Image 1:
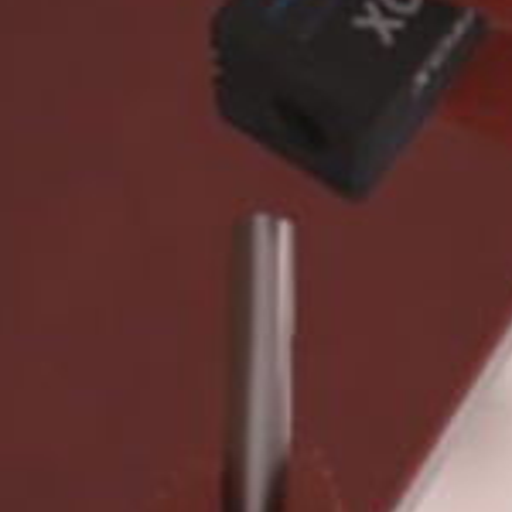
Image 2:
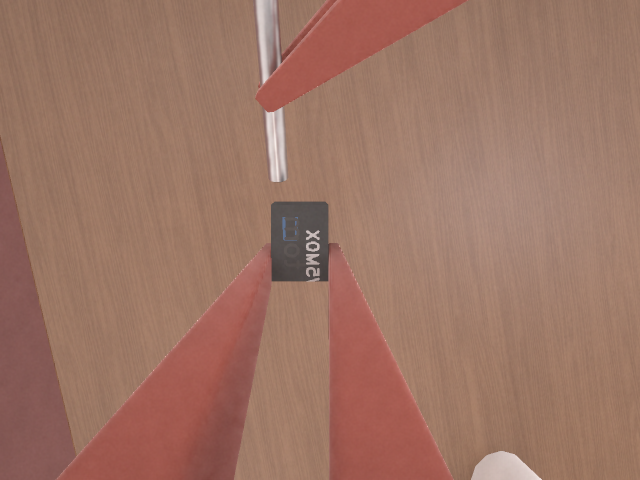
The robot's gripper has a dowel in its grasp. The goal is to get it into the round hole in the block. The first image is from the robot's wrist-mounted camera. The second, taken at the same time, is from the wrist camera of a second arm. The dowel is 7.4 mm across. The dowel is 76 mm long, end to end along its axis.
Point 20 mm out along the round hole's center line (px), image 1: (190, 260)
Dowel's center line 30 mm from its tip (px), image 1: (255, 472)
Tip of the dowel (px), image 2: (278, 178)
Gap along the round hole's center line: 8.7 mm
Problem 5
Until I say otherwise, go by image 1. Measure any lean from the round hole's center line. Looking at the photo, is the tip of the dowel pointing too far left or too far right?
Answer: It's pointing too far left.
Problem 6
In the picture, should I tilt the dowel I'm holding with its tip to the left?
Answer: No
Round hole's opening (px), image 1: (294, 124)
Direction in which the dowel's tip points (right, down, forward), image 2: [-0.01, 0.79, 0.61]
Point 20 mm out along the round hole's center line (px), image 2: (305, 147)
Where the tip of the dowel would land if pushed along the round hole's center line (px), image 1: (303, 169)
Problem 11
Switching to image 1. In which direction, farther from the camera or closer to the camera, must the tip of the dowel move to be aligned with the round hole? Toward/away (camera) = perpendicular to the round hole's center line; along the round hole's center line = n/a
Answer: Closer
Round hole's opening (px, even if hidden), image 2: (305, 202)
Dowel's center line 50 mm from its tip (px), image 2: (267, 30)
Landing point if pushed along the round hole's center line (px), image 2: (278, 202)
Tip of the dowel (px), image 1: (261, 225)
